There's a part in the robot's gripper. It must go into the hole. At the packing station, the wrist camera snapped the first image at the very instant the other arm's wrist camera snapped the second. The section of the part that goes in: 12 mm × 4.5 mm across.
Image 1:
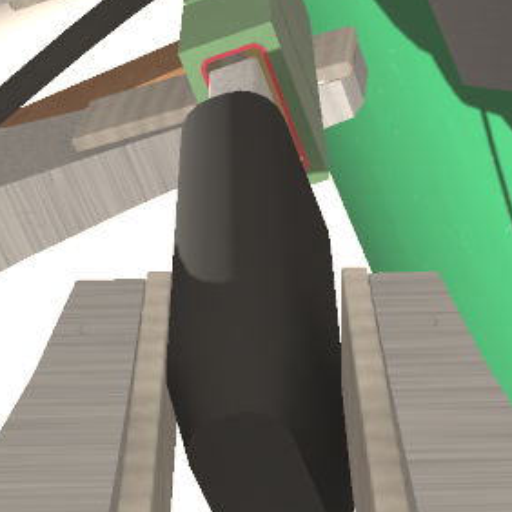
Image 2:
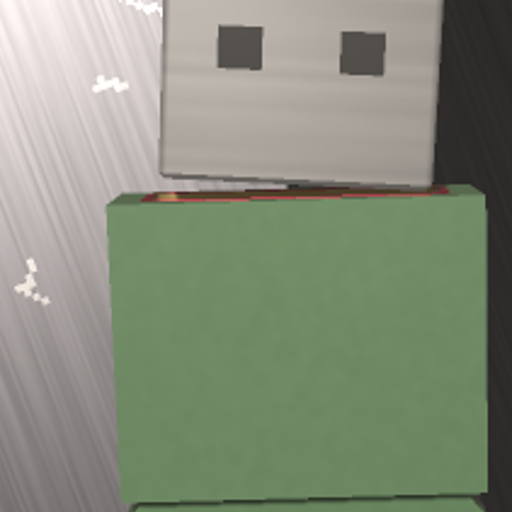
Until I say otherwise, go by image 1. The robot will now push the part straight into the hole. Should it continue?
No. Tilt the part's tail end 4.4° to the near side, pivoting on its tip. Then slide it straight in.
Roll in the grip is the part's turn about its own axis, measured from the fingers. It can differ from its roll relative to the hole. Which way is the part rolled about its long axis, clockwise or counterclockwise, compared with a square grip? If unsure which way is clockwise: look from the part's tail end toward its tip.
counterclockwise
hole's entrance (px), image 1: [255, 117]
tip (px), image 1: [255, 119]
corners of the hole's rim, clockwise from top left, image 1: [202, 64], [258, 45], [306, 168], [251, 186]
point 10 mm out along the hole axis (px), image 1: [256, 163]
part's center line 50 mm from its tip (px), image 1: [264, 496]
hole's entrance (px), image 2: [295, 194]
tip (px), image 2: [295, 181]
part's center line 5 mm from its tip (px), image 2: [300, 66]
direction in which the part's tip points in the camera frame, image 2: [-0.05, 0.96, 0.27]
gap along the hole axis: 0.6 mm
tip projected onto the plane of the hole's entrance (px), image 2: [295, 194]
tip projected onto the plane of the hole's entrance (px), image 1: [255, 117]
